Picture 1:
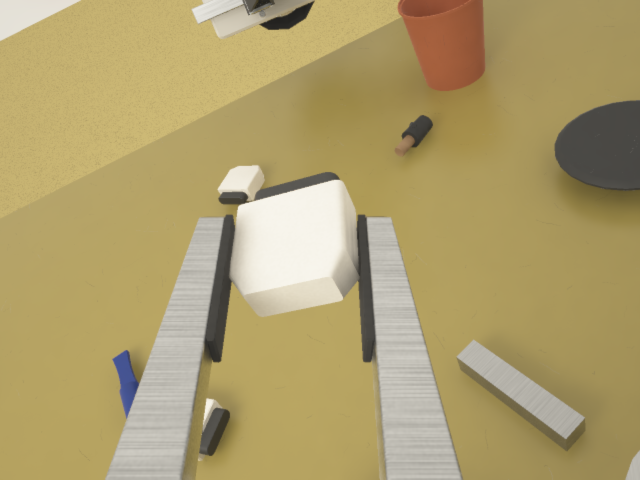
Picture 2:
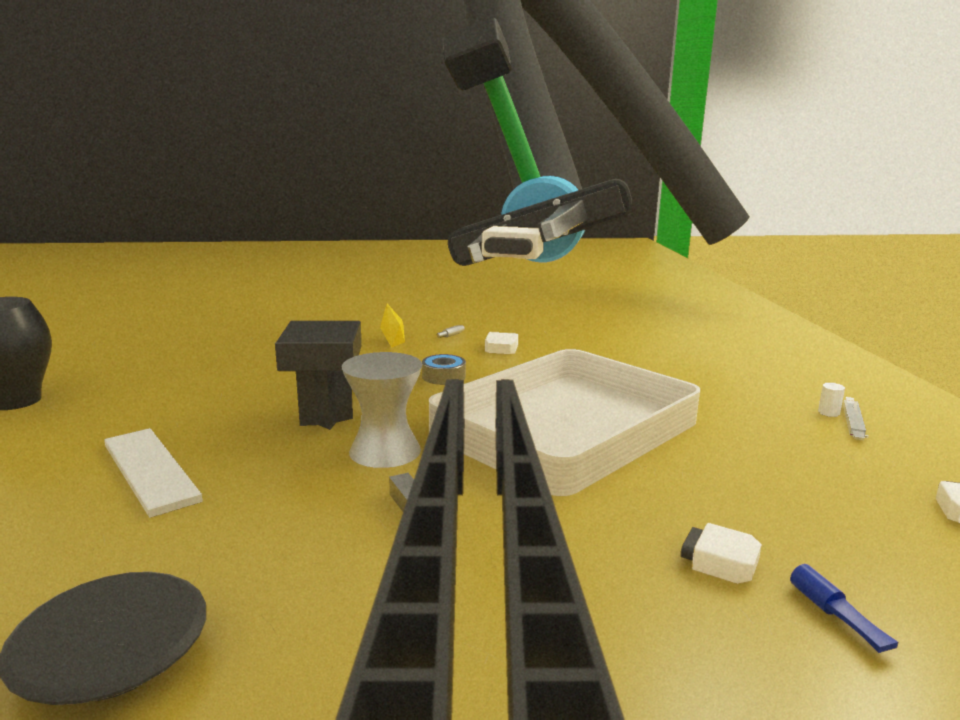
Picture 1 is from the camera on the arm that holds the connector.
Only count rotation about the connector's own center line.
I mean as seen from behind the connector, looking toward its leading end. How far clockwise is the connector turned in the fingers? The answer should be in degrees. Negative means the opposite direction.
-20
